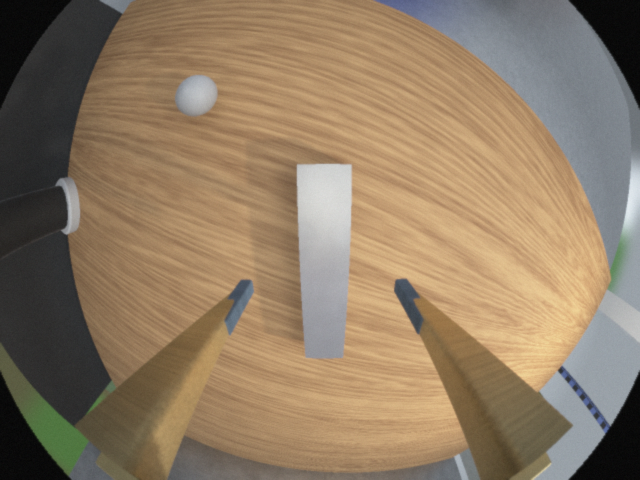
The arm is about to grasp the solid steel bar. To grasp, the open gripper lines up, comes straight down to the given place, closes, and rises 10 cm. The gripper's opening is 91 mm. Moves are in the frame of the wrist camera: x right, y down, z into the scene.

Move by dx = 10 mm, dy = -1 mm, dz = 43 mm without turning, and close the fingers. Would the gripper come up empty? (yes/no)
no

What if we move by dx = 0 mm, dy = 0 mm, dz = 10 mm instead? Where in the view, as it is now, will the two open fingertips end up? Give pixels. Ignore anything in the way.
(257, 283) and (389, 282)

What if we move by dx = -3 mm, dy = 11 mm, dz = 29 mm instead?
(261, 291) and (377, 291)
